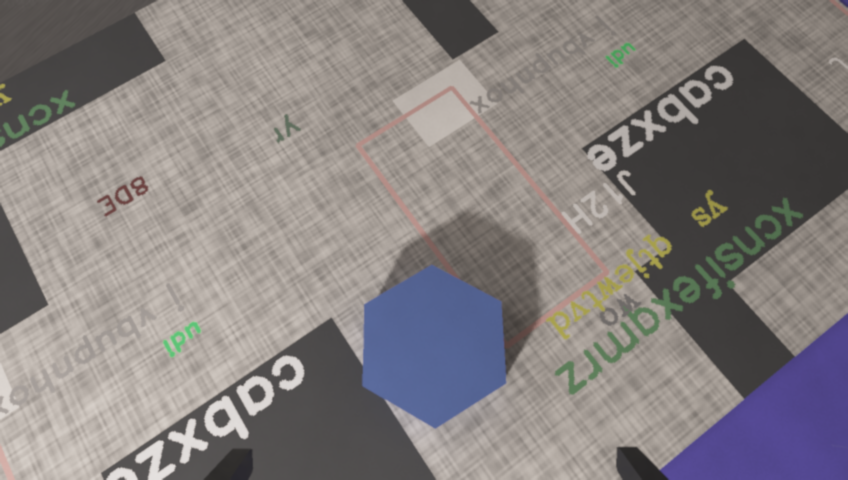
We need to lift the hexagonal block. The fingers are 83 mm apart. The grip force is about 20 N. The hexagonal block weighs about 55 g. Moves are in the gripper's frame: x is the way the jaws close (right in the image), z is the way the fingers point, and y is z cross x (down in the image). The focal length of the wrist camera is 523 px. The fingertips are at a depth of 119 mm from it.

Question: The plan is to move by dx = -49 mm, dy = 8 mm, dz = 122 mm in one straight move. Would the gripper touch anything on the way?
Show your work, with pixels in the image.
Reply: Path of the gripper's tip: (433, 457) to (325, 334)
Height above the table: 118 mm to 4 mm
After 114 mm, a finger hits the hexagonal block at (429, 347).
Answer: Yes.
